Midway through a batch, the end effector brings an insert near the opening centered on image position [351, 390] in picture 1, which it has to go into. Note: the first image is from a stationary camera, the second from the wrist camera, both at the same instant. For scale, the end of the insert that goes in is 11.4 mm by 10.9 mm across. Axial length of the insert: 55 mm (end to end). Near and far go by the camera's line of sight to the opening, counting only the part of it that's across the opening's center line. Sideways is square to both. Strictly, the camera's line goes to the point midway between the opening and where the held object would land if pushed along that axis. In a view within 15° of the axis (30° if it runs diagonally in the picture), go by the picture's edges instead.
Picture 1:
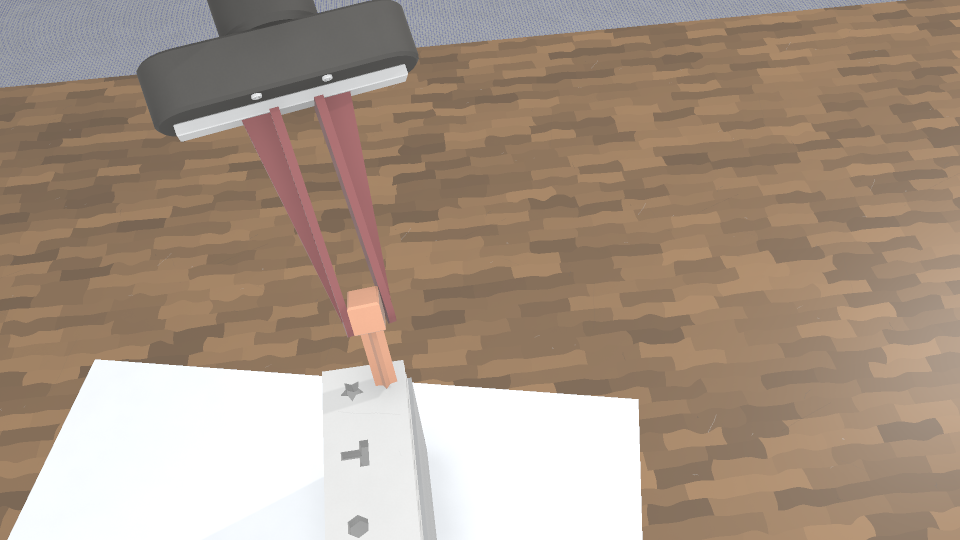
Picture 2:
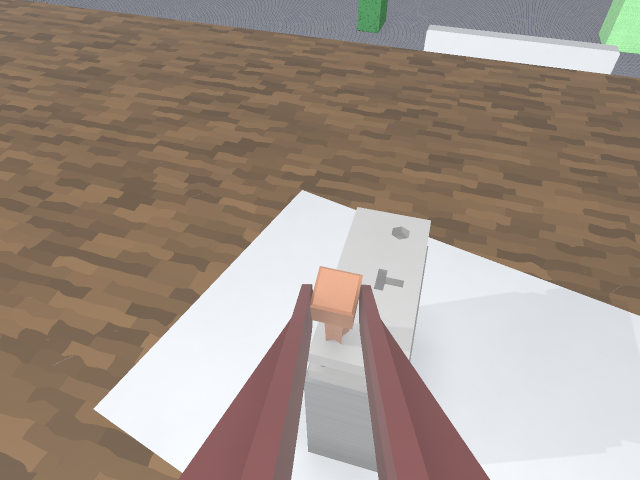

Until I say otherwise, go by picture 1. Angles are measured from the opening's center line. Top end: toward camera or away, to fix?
toward

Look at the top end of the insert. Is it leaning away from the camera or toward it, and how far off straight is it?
Away from the camera, 18 degrees

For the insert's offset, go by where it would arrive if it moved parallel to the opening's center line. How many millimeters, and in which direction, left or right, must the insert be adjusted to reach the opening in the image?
18 mm, left
